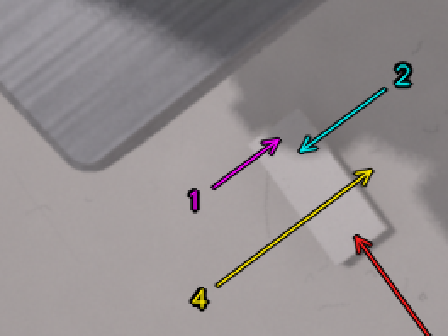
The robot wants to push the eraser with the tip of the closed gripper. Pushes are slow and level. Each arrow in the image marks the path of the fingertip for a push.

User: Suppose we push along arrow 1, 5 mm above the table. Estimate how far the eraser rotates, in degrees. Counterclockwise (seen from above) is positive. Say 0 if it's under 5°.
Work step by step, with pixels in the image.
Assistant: The push goes from [213, 187] to [278, 140].
In the image, it goes mostly right.
The center of mass is at [319, 186].
The push's line passes above the center of mass.
Pushing right, above the center of mass, turns it clockwise.
Answer: -22
